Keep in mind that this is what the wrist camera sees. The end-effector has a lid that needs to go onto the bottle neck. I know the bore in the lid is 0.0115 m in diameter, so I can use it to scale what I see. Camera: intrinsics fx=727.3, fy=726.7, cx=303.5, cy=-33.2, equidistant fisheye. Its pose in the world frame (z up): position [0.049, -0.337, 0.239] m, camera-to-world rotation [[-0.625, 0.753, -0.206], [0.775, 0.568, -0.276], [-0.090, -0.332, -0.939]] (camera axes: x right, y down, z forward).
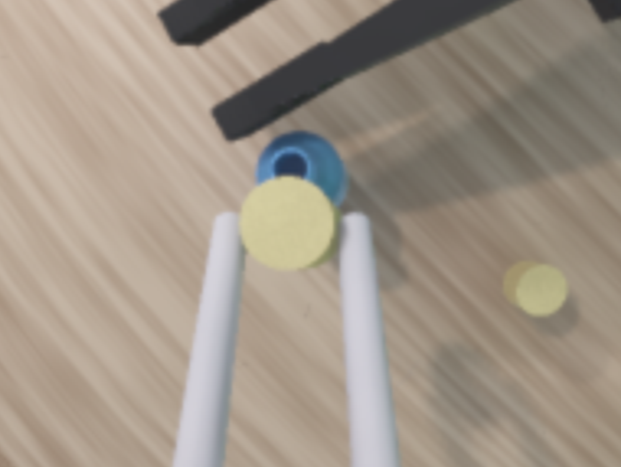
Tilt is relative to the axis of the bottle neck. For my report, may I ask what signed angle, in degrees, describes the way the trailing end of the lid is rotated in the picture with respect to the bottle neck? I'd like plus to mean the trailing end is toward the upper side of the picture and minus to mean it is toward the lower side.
+3.9°

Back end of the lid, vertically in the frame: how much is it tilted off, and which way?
3.9°, up

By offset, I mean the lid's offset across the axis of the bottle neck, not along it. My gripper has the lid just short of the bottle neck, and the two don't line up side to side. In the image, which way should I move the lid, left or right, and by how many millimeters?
Left, 6.0 mm

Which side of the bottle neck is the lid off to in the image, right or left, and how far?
Right, 6.0 mm

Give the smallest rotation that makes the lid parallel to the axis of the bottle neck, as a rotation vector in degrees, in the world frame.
[-4, 2, 0]

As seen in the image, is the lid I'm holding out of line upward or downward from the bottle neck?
downward

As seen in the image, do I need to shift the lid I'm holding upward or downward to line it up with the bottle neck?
upward

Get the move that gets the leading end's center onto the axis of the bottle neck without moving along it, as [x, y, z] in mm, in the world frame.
[-7.1, -13.4, 0.0]

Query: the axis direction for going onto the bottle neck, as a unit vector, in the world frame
[0.00, 0.00, -1.00]

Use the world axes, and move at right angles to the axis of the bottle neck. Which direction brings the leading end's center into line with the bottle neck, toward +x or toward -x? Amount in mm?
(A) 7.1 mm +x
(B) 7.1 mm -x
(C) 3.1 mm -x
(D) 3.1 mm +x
B
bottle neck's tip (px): (290, 168)
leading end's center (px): (303, 229)
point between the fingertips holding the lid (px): (292, 232)
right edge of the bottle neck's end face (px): (311, 168)
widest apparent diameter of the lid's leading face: 80 px
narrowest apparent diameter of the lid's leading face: 78 px
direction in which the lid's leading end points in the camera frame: [0.12, 0.39, 0.91]
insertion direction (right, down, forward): [0.09, 0.33, 0.94]
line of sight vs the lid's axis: 7.6 degrees
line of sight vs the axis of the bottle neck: 7.2 degrees
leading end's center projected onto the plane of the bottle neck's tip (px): (315, 227)
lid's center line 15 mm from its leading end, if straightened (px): (295, 231)
